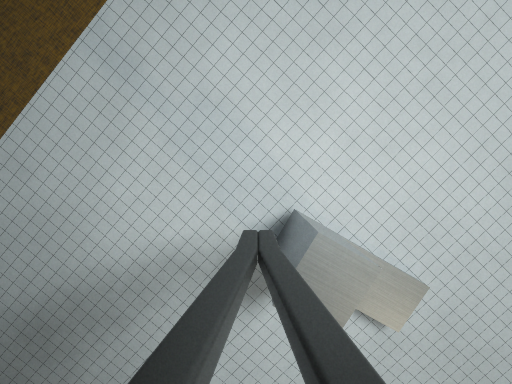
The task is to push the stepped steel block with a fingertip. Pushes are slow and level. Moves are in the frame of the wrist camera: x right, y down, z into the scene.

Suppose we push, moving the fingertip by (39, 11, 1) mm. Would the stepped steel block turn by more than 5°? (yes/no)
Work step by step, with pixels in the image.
The push goes from (258, 237) to (323, 255).
In the image, it goes mostly right.
The center of mass is at (326, 266). Projected to the push's height, it's at (344, 290).
The push's line passes above the center of mass.
Pushing right, above the center of mass, turns it clockwise.
Answer: yes

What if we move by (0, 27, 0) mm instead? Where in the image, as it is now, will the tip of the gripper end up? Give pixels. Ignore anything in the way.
(258, 282)

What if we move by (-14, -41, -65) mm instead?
(208, 140)

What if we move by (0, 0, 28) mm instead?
(257, 228)
